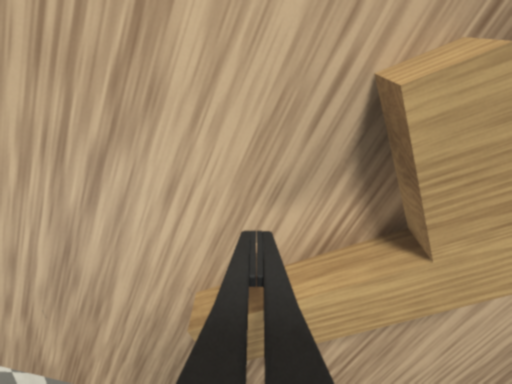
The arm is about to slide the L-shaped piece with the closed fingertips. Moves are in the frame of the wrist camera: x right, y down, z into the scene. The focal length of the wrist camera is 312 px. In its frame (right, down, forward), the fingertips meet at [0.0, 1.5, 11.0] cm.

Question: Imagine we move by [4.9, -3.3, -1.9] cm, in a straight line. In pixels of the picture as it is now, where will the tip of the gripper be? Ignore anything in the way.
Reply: [423, 130]

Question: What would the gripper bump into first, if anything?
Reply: The L-shaped piece

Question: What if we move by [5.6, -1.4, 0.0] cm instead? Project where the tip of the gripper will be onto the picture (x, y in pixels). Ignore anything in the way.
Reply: [414, 195]
